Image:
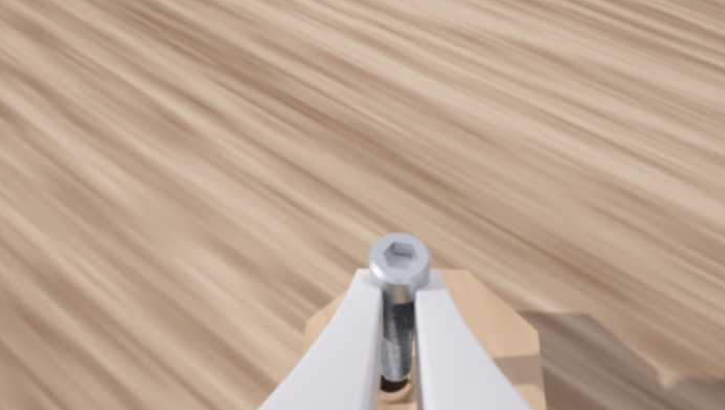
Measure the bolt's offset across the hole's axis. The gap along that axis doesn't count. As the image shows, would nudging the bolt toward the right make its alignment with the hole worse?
Yes

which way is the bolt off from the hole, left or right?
right

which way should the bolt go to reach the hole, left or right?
left

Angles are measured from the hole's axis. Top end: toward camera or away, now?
away
